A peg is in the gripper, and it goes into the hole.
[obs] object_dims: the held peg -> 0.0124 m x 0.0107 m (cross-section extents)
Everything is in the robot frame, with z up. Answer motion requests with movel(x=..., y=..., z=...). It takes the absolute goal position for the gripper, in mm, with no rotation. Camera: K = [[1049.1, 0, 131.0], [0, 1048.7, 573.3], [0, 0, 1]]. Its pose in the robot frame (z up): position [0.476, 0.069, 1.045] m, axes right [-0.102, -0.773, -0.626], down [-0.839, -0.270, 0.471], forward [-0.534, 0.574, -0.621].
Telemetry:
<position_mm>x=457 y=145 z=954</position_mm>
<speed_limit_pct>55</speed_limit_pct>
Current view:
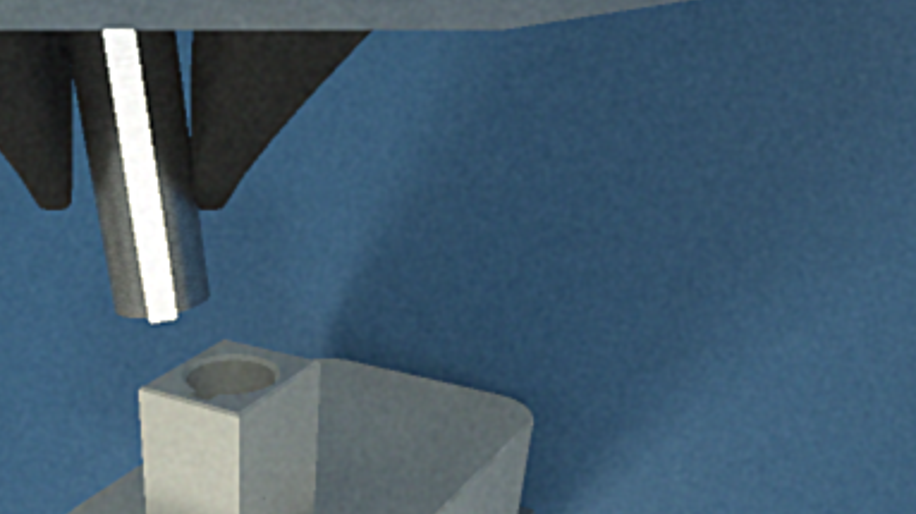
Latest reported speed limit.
55%

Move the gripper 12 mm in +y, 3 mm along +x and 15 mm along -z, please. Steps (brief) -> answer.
Now at x=457 y=145 z=954
Move by x=3 y=12 z=-15
x: 457 + 3 = 460
y: 145 + 12 = 157
z: 954 - 15 = 939
So: movel(x=460, y=157, z=939)
